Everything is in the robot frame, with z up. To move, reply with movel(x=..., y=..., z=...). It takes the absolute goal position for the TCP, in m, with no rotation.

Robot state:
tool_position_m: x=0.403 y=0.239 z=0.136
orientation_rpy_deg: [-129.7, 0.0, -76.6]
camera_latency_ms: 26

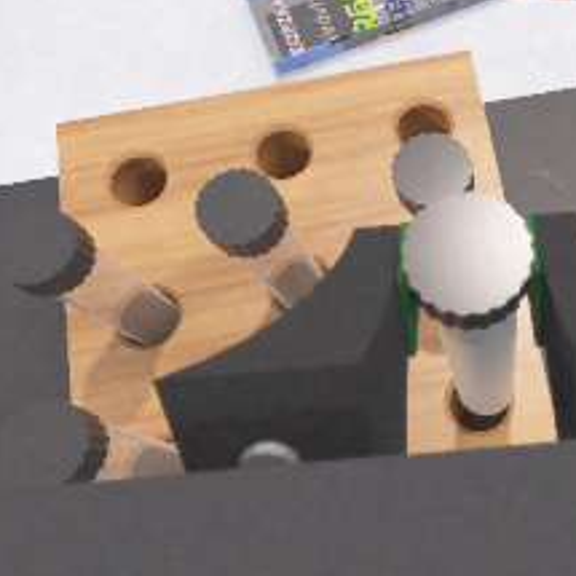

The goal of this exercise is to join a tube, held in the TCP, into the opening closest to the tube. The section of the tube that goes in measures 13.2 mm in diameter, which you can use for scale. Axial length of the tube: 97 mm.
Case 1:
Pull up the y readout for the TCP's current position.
0.239 m
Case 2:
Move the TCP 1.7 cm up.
movel(x=0.403, y=0.239, z=0.153)
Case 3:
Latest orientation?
[-129.7, 0.0, -76.6]
